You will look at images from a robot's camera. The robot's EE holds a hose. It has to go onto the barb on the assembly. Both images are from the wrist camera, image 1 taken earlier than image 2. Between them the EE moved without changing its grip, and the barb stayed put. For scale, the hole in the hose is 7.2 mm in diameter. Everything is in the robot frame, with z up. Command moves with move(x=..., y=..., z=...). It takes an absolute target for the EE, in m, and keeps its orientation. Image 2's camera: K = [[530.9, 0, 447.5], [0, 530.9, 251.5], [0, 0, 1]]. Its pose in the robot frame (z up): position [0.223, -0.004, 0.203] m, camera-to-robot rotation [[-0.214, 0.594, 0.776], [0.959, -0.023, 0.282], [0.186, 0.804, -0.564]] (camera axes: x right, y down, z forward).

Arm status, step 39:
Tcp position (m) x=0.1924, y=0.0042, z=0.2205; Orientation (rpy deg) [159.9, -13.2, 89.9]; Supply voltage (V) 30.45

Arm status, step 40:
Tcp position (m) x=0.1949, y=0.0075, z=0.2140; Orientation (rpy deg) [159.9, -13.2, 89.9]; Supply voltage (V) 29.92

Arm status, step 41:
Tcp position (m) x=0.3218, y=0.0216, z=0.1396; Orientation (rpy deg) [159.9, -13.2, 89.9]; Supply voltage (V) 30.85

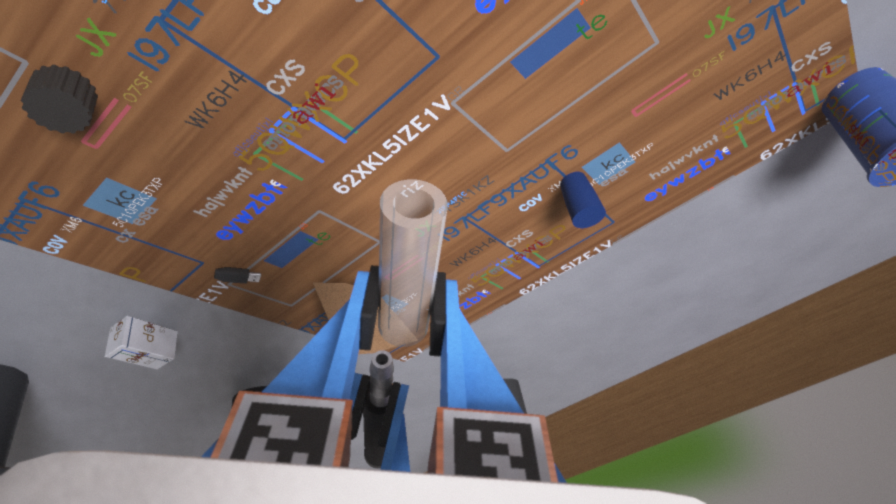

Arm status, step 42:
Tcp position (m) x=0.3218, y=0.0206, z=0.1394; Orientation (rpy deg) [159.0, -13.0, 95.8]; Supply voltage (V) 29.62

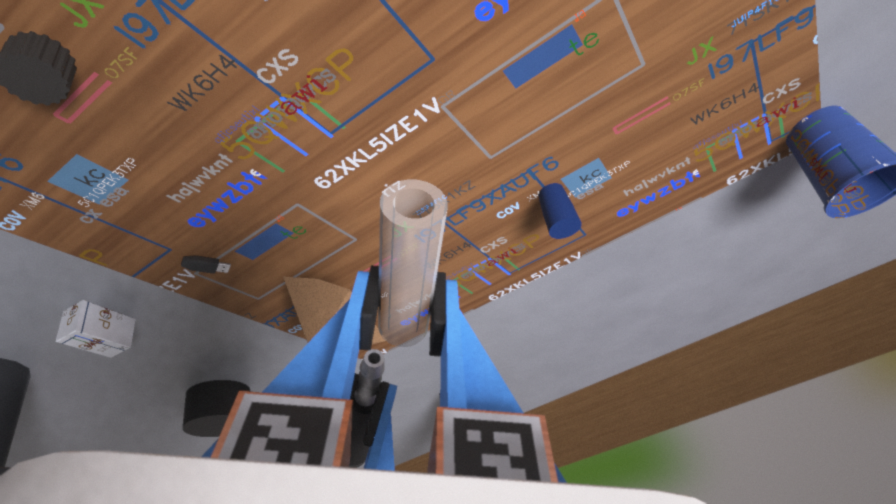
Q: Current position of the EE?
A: x=0.3218, y=0.0206, z=0.1394
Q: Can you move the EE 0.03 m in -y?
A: move(x=0.3218, y=-0.0094, z=0.1394)
